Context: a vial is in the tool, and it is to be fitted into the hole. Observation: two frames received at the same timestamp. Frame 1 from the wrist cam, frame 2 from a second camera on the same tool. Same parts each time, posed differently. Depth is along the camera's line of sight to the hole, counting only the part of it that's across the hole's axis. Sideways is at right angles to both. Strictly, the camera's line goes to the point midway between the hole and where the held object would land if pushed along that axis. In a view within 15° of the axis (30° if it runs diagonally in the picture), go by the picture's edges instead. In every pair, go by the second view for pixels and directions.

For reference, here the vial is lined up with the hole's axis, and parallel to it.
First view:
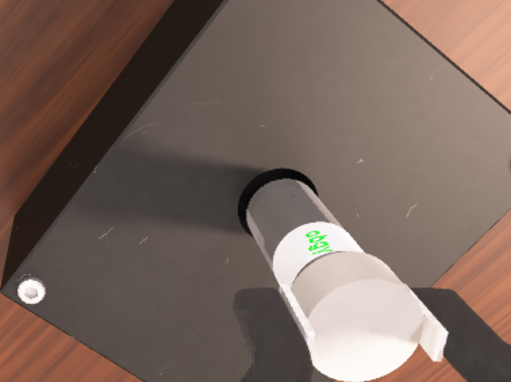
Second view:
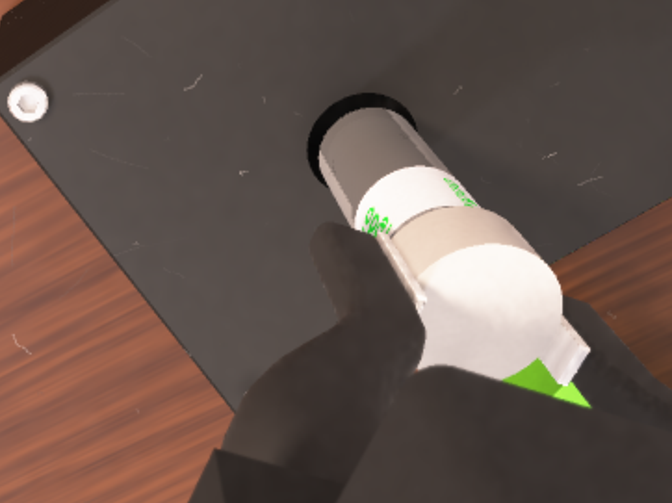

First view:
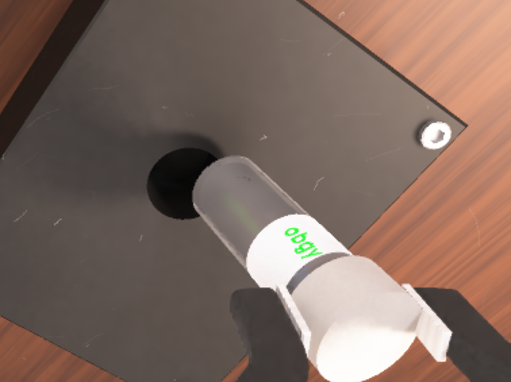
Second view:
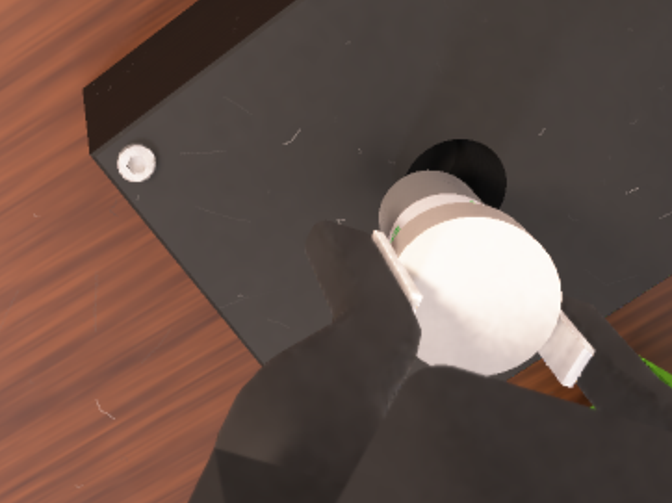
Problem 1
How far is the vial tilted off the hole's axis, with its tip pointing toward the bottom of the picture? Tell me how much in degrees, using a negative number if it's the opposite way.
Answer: 9

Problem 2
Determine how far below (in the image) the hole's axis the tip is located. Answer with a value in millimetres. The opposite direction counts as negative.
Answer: 1.5

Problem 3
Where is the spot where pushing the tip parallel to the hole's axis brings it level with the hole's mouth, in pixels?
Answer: x=409, y=198

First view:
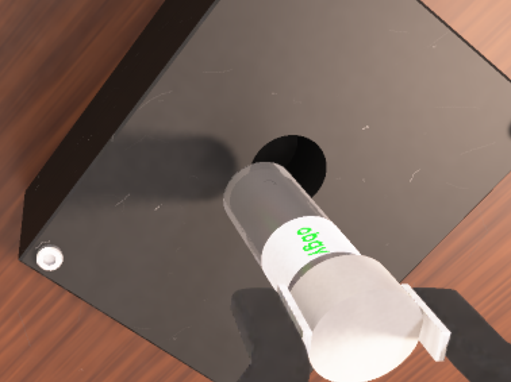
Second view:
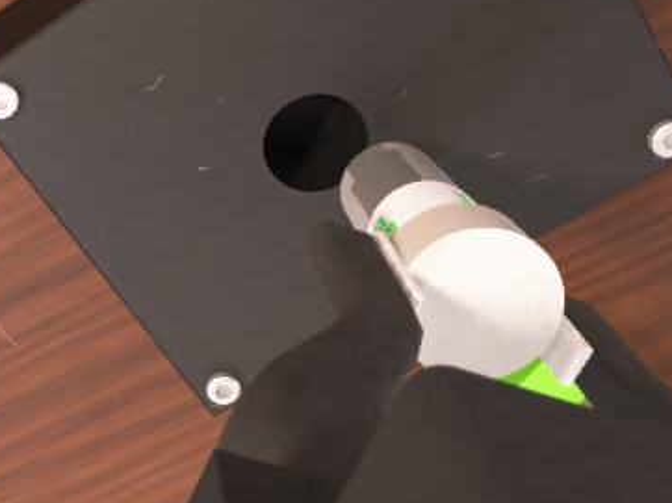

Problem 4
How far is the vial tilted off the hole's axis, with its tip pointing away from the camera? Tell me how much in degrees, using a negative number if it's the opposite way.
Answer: 9

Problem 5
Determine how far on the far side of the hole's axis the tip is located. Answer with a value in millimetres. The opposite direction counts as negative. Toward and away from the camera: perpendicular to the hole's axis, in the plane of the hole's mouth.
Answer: 7.6

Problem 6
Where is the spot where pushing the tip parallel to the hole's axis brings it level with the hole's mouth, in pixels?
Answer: x=371, y=160
